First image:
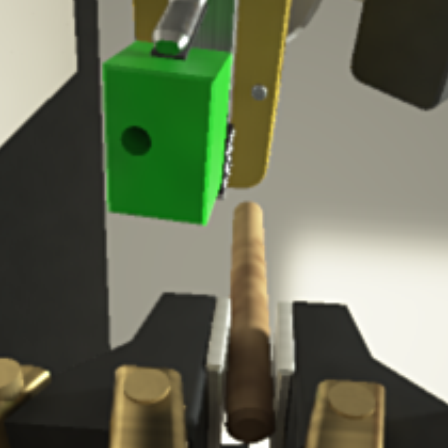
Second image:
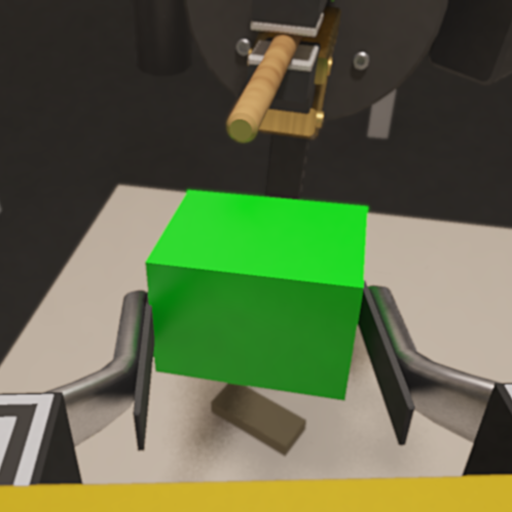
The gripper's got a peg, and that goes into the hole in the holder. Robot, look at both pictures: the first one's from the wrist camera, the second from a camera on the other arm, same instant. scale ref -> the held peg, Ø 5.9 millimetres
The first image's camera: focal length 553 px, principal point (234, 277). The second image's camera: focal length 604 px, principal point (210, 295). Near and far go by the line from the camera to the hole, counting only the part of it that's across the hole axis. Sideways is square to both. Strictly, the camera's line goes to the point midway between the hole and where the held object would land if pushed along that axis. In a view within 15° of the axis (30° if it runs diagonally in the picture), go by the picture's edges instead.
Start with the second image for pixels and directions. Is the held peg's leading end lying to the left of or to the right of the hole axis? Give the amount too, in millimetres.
16.3 mm left
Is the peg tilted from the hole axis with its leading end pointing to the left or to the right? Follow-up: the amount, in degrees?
1° left
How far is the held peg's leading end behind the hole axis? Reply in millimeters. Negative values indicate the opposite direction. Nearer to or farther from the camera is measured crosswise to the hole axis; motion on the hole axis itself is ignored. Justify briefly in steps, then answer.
The second image: leading end at (240, 129), hole at (280, 270)
The first image: leading end at (247, 212), hole at (136, 141)
Let g be the gap along the axis, d the offset away from the second image's camera, and s the offset to the right in the second image
s ≈ -16.3 mm
In the second image it looks 23.4 mm out along the axis: 0.56 g - 0.83 d - 0.1 s = 23.4
In the first image it looks -3.4 mm out along the axis: 0.42 g + 0.71 d - 0.56 s = -3.4
Solving: g = 6.8 mm, d = -21.7 mm
So: -21.7
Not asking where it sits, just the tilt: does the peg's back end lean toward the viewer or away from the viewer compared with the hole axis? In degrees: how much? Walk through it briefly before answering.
Leading end at (240, 129)
50 mm back along its center line: (287, 39)
If it were straight, that would be at (279, 58)
The difference has a component of 21.6 px toward the viewer
At about 4.25 px/mm, that's 21.6 / 4.25 = 5.1 mm
Its back end leans asin(5.1 / 50) = 6° that way, so its leading end points away from the viewer
So: 6° toward
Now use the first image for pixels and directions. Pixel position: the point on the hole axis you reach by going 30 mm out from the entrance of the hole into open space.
(88, 201)
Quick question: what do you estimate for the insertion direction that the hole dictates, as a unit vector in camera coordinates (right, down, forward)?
[0.11, -0.54, 0.84]
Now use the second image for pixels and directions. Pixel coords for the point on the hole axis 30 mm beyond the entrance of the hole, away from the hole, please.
(298, 201)
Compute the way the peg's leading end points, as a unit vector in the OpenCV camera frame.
[-0.26, 0.64, -0.72]
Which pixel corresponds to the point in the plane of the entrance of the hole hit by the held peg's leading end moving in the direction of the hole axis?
(233, 143)
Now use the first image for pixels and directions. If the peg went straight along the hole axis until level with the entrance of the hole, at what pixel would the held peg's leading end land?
(250, 199)
